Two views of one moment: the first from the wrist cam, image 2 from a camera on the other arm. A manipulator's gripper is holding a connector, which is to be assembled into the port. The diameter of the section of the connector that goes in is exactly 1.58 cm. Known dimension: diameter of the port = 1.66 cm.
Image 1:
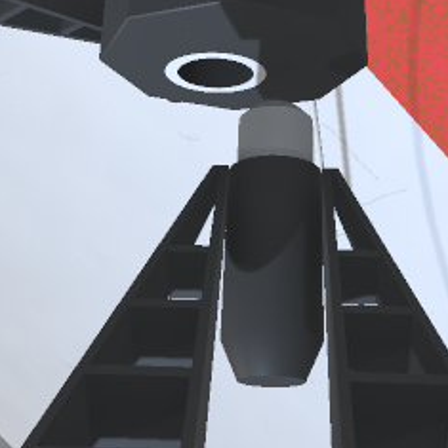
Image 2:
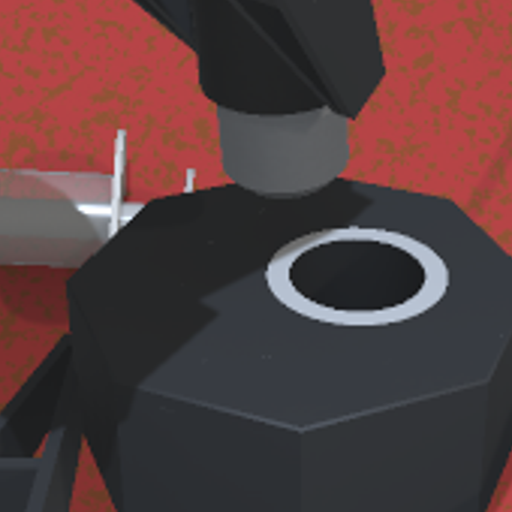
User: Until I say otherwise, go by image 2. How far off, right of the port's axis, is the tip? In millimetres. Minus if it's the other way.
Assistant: -8.8
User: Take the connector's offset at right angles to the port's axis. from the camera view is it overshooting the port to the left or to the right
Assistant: to the left
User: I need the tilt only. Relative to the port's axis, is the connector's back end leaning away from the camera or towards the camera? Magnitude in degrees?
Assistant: towards, 4°
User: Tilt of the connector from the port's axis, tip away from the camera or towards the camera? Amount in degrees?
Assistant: away, 4°
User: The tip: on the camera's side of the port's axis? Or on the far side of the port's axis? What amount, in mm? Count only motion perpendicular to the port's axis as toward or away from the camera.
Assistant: far side, 9.9 mm
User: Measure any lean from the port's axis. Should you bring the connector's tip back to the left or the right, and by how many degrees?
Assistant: The left, 3°
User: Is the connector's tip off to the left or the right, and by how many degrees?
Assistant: The right, 3°
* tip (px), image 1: (276, 112)
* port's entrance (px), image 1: (215, 73)
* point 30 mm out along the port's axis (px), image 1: (210, 209)
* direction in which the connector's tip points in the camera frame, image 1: [0.02, -0.85, 0.53]
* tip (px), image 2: (286, 174)
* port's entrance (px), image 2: (357, 274)
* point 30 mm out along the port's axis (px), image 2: (362, 44)
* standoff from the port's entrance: 8.4 mm
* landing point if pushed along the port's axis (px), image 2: (286, 231)
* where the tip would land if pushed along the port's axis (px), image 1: (276, 76)
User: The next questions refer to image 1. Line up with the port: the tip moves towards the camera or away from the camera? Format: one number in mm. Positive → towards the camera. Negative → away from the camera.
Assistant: +1.0
